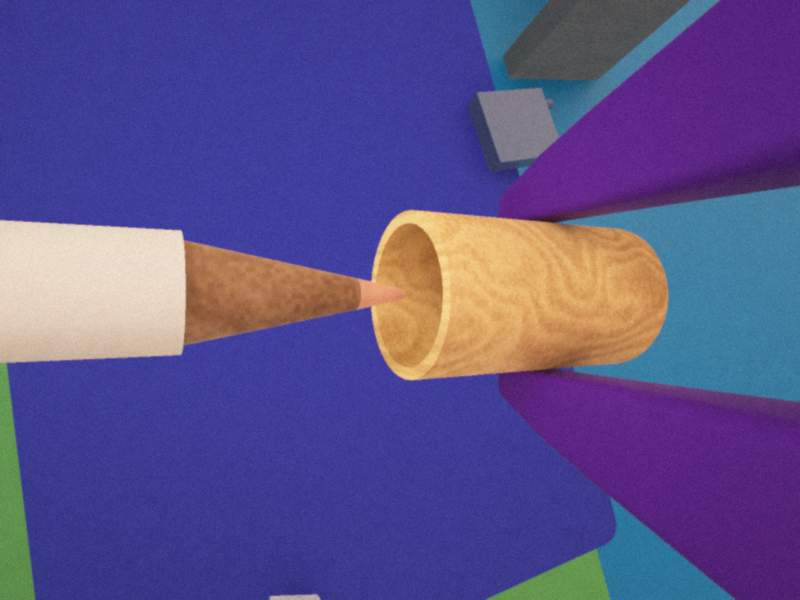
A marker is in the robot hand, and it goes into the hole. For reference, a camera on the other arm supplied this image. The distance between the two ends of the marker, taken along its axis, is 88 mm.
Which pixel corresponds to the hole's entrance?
[405, 295]

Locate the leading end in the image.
[402, 294]

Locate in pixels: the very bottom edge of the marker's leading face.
[402, 299]

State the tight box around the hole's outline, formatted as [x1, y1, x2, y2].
[375, 223, 442, 367]

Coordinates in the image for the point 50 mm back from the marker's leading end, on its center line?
[16, 291]

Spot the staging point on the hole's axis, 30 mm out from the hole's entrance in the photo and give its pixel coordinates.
[216, 294]

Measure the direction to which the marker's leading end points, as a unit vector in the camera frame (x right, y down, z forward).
[0.89, 0.00, 0.46]

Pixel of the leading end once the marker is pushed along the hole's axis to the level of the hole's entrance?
[415, 294]

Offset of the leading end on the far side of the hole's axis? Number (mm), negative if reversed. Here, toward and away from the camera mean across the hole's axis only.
-3.6

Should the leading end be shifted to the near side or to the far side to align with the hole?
Far side
